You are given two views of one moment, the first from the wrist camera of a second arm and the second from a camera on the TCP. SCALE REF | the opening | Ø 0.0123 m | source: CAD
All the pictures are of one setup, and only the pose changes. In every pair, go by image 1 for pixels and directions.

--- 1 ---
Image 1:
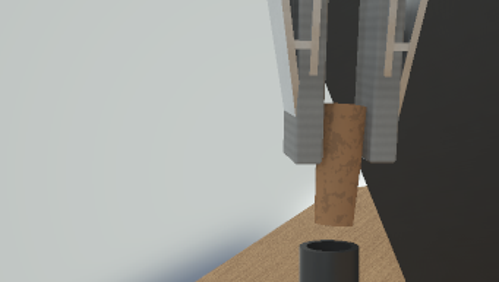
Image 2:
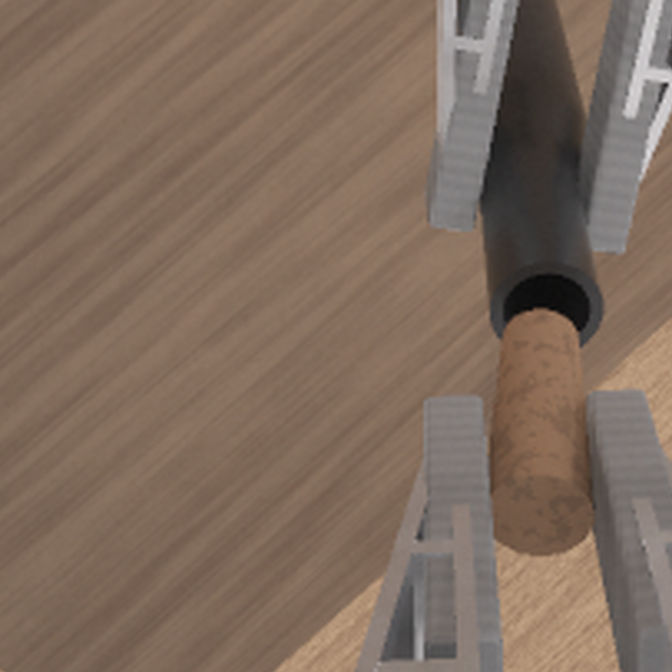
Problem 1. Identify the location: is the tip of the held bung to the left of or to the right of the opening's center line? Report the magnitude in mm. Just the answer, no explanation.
Right, 1 mm
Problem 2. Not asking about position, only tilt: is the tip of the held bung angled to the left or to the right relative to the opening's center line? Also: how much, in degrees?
Left, 4 degrees
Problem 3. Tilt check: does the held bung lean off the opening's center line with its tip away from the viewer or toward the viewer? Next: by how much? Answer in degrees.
Toward, 4 degrees
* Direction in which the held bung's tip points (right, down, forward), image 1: [-0.08, 1.00, 0.03]

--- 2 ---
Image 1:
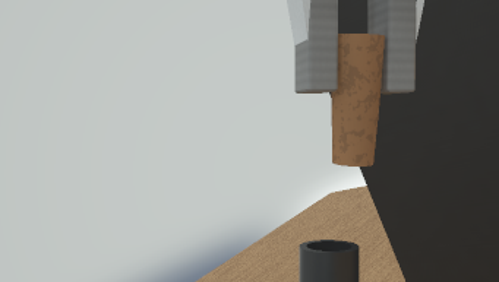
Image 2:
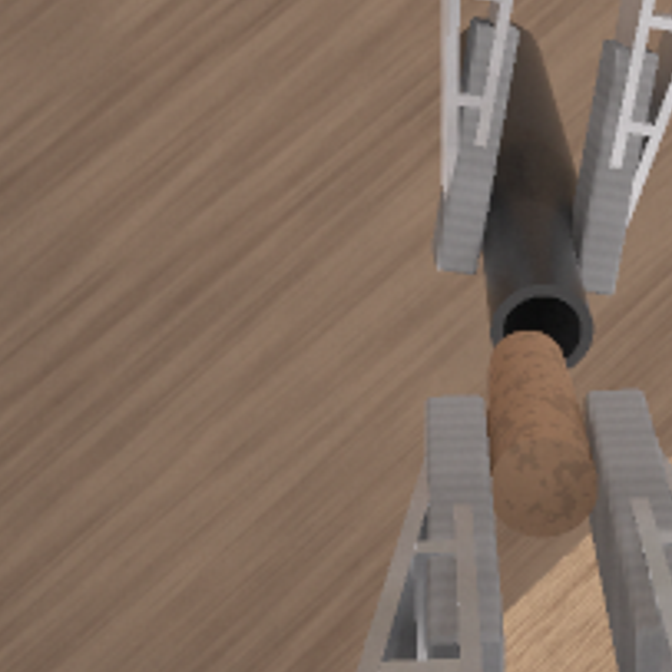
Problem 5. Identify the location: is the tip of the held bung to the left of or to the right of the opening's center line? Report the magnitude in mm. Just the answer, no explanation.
Right, 6 mm
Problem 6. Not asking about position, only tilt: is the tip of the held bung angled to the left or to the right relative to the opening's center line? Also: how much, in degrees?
Left, 2 degrees
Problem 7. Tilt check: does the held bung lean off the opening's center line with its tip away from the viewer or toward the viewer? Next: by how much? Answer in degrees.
Away, 4 degrees
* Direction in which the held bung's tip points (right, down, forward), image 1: [-0.03, 0.99, 0.17]

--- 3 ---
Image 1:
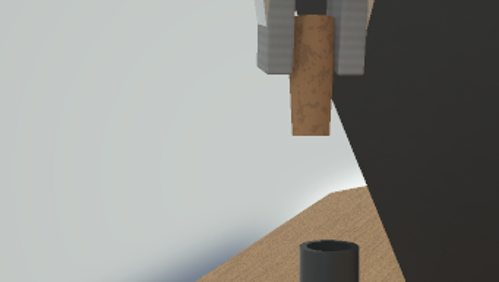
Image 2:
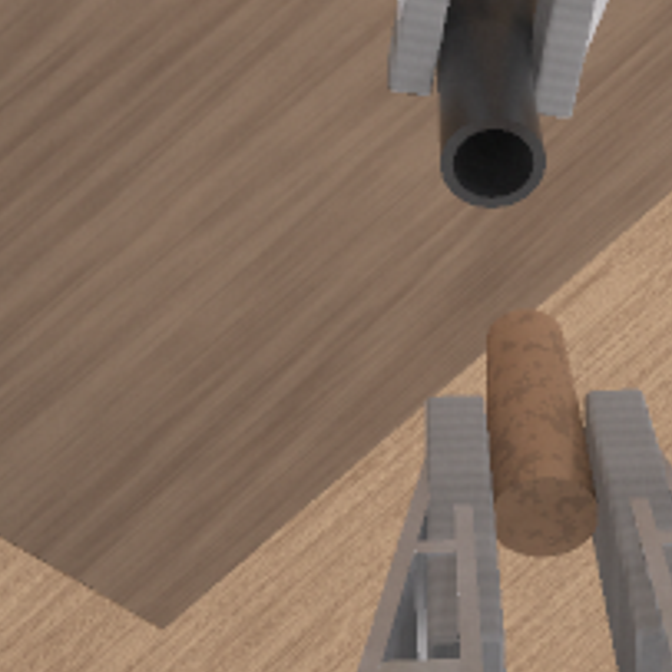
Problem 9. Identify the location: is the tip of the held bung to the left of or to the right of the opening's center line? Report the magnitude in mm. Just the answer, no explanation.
Left, 5 mm
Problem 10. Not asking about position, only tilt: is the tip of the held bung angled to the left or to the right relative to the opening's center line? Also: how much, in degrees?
0 degrees
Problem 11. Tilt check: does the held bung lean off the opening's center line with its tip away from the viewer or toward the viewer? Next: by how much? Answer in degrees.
0 degrees
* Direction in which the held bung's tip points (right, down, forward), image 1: [0.00, 1.00, 0.10]

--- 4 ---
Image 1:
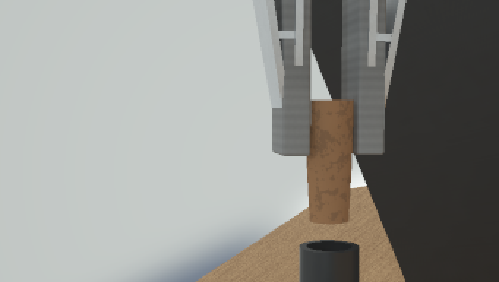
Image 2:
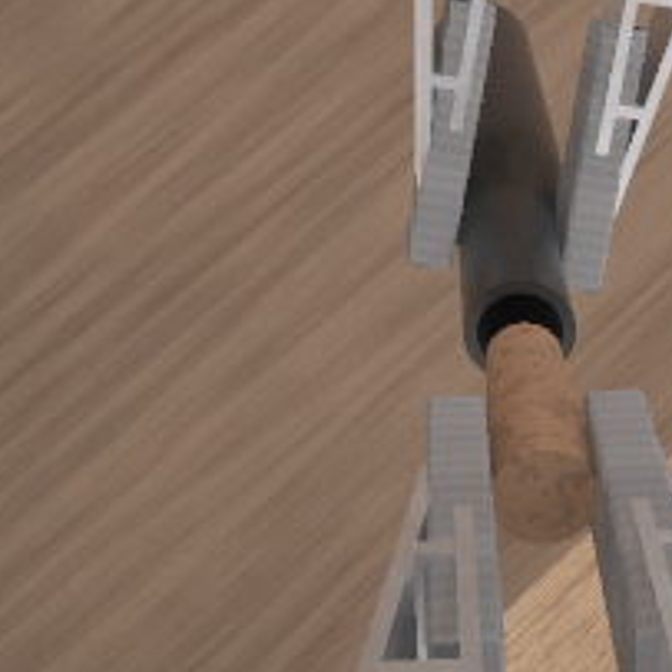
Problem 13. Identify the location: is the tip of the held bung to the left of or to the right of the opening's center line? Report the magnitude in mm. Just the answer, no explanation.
0 mm
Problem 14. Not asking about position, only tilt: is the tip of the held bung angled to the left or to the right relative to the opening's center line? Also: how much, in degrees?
0 degrees
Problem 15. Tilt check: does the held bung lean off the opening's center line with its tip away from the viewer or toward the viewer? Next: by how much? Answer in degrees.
0 degrees
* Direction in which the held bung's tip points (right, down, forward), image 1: [0.00, 1.00, 0.09]

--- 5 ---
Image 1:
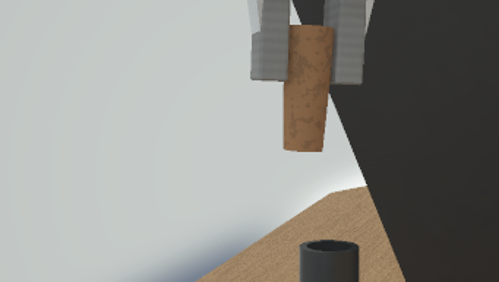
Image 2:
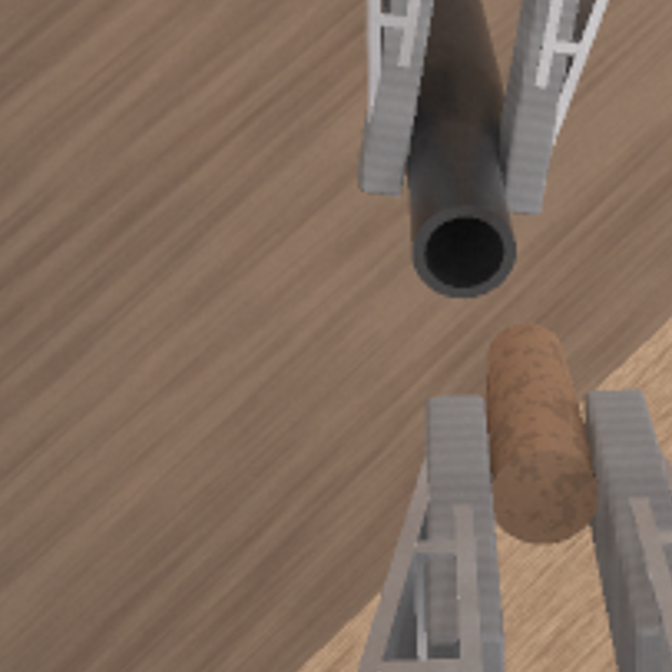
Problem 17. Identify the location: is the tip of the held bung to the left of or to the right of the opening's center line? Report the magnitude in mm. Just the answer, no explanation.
Left, 7 mm
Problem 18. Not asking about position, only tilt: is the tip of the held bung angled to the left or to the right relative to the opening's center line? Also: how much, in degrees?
Left, 3 degrees
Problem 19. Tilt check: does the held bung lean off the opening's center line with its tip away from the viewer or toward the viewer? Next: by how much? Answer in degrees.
Away, 2 degrees
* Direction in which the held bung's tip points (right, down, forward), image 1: [-0.05, 0.99, 0.14]
